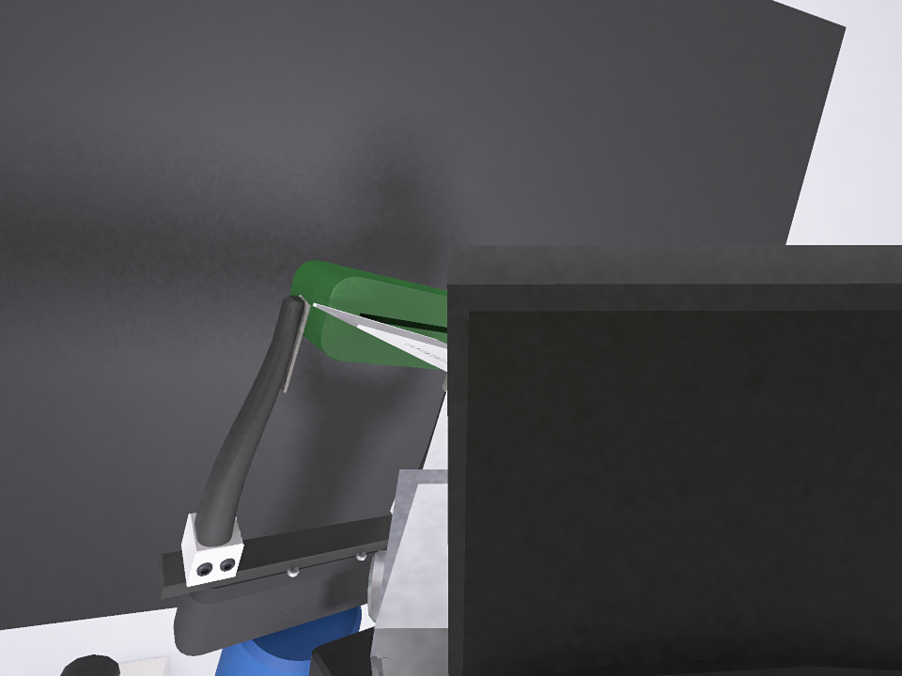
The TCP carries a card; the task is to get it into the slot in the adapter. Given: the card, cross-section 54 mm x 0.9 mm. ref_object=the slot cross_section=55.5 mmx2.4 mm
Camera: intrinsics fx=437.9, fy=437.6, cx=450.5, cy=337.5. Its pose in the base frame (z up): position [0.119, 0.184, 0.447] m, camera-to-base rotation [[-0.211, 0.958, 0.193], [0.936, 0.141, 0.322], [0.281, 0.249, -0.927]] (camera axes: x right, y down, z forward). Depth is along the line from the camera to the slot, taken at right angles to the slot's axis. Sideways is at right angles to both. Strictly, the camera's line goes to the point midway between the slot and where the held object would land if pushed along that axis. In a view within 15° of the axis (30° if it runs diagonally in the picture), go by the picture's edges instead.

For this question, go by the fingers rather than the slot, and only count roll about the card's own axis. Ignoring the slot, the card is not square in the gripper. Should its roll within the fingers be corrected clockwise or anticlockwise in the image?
Anticlockwise
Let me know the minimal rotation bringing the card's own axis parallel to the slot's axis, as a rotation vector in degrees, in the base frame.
[7, 0, 0]
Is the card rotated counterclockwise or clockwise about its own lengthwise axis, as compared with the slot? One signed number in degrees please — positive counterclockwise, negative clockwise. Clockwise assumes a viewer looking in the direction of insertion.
-7
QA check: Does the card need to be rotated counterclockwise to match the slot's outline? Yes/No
Yes
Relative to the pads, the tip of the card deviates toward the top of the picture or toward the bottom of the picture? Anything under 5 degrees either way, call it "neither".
neither
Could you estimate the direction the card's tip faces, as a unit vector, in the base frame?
[0.01, -0.45, -0.89]
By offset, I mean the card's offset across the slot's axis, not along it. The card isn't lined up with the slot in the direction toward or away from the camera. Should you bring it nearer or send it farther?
Farther
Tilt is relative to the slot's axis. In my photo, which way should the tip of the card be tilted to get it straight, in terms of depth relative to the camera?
Away from the camera
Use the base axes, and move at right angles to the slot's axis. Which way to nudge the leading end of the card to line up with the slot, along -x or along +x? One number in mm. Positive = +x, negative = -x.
0.6
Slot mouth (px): (424, 326)
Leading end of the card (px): (381, 324)
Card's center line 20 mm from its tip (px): (417, 340)
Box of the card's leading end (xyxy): [316, 303, 432, 340]
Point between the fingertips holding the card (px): (489, 360)
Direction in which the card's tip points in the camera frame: [-0.68, -0.28, 0.68]
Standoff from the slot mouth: 3.9 mm
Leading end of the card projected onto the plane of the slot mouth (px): (376, 321)
